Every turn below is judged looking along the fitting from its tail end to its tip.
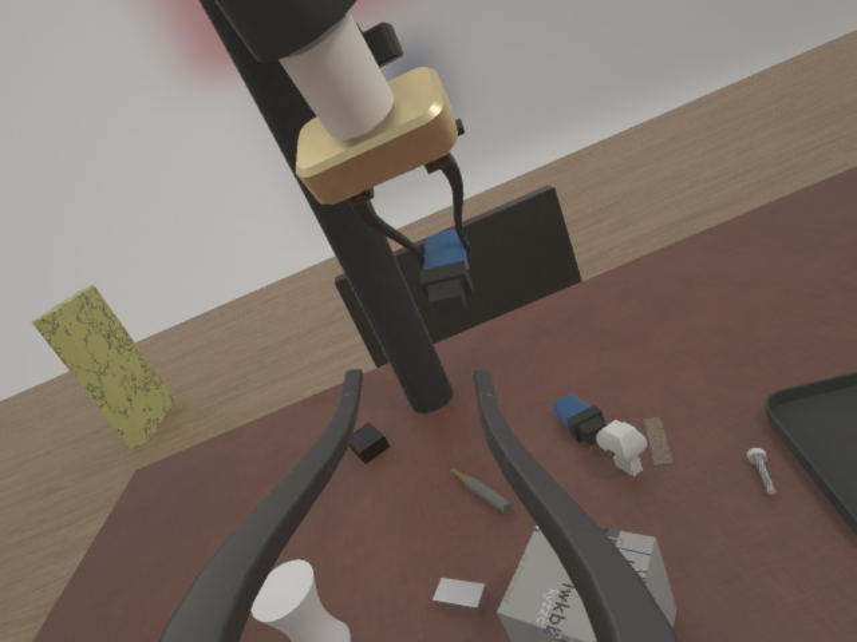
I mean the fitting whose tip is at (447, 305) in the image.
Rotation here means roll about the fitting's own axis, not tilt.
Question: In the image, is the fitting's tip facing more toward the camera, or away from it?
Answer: Toward
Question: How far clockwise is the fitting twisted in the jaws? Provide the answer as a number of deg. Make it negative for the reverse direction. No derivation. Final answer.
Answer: -6
